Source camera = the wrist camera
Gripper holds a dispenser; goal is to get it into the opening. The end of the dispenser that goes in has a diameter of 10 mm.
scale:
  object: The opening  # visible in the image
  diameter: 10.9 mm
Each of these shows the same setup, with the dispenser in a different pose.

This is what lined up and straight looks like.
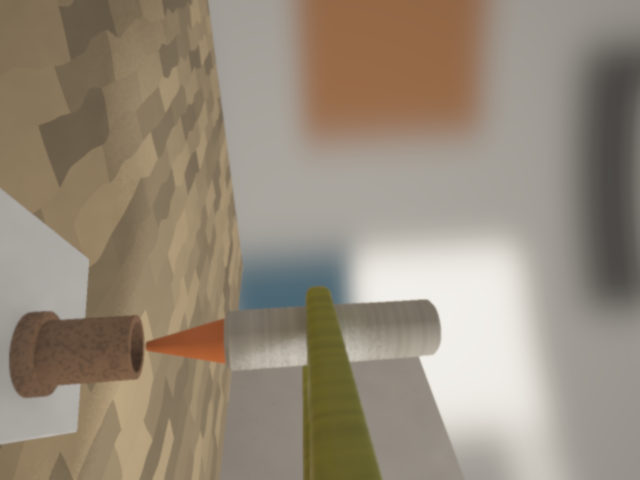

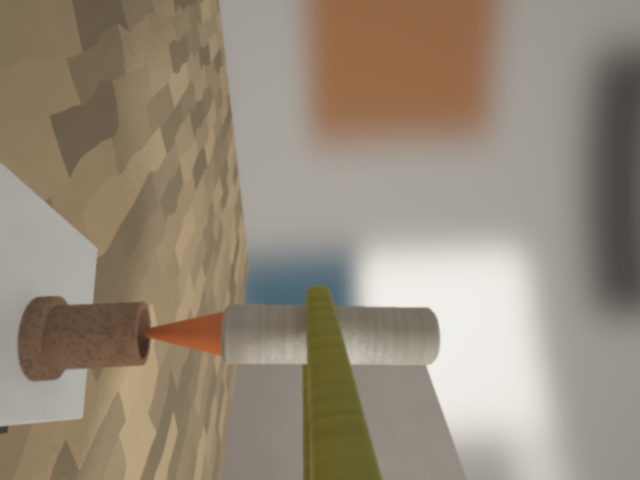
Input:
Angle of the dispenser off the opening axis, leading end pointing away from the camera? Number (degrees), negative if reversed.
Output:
2
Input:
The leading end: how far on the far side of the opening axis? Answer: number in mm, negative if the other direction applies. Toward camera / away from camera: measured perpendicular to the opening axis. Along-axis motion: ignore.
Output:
1.5
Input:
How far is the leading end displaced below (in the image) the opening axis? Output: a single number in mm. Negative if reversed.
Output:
-0.1
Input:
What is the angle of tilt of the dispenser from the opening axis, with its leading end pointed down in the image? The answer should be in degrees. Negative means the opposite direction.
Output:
-3
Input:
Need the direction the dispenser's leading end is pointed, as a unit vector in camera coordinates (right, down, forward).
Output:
[-1.00, -0.02, -0.07]
